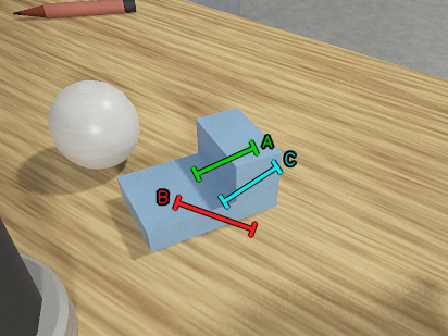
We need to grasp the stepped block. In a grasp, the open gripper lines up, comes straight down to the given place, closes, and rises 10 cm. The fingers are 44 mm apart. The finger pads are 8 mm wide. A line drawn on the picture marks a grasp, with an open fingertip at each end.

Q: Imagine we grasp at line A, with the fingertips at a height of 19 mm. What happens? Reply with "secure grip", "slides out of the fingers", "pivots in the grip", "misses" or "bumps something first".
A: secure grip
